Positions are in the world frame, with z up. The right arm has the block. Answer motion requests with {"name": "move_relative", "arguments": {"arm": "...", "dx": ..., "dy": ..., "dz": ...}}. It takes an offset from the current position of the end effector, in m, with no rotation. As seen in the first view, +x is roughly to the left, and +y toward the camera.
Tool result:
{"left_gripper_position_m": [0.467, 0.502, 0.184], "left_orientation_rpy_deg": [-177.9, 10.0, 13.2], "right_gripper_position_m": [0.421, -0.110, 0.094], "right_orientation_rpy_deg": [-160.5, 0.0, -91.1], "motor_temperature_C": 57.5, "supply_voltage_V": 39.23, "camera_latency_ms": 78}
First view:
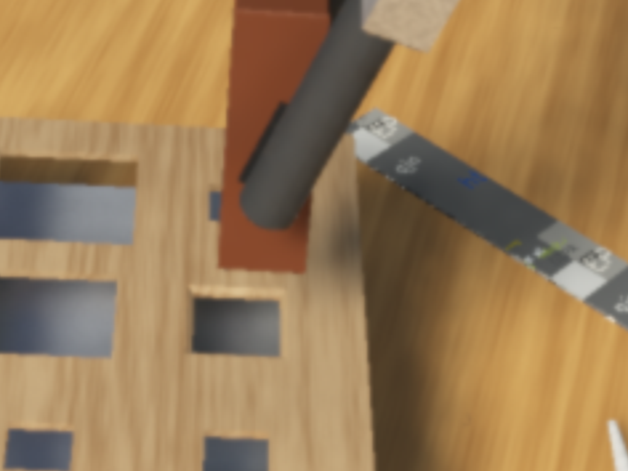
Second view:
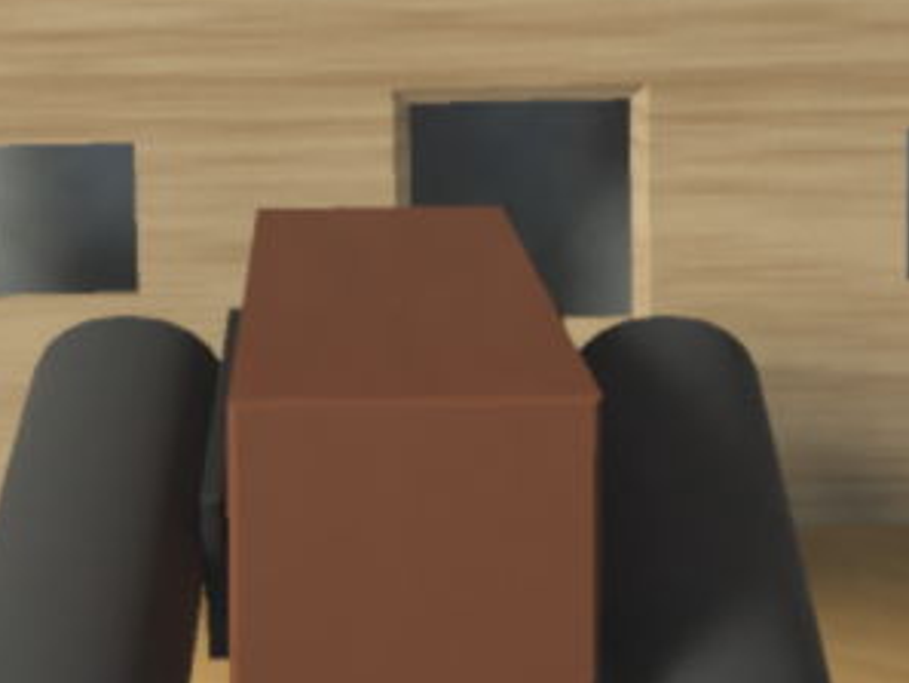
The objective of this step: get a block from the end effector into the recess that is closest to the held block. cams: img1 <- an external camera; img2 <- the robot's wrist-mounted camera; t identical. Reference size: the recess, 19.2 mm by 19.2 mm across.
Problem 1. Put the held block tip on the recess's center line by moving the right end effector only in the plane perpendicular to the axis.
{"name": "move_relative", "arguments": {"arm": "right", "dx": 0.003, "dy": -0.012, "dz": 0.000}}
